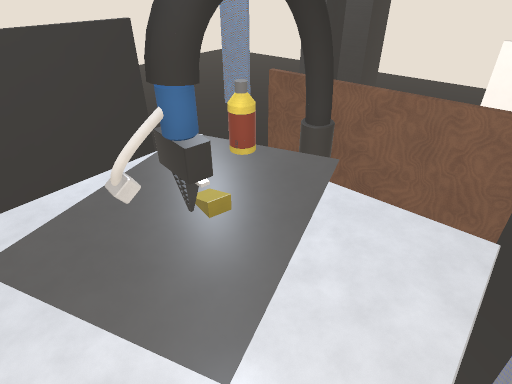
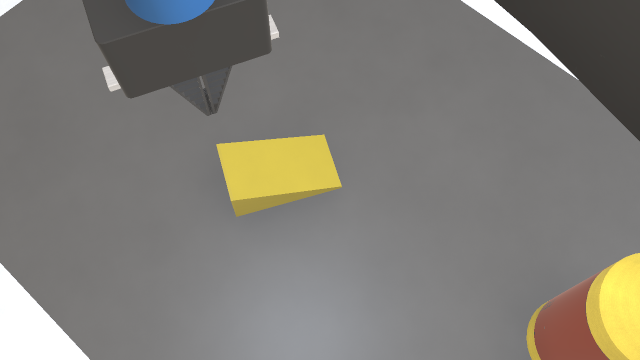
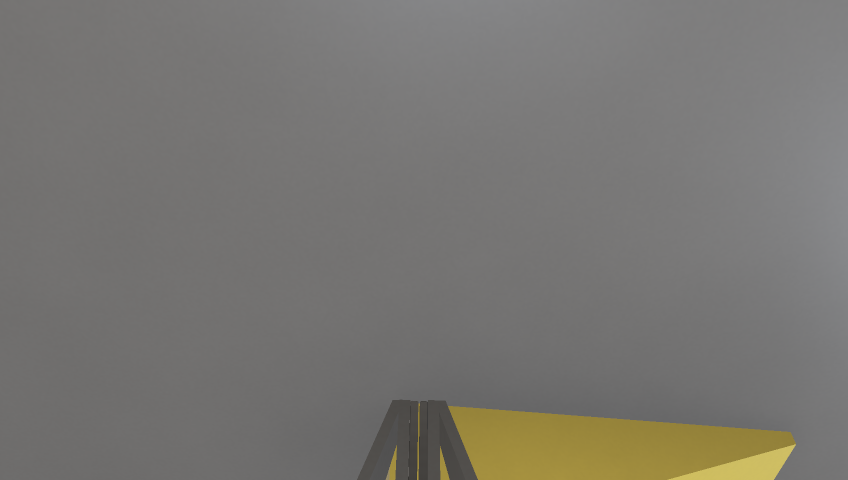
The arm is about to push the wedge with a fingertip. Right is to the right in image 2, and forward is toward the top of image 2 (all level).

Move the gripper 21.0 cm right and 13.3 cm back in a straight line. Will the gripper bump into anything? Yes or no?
Yes
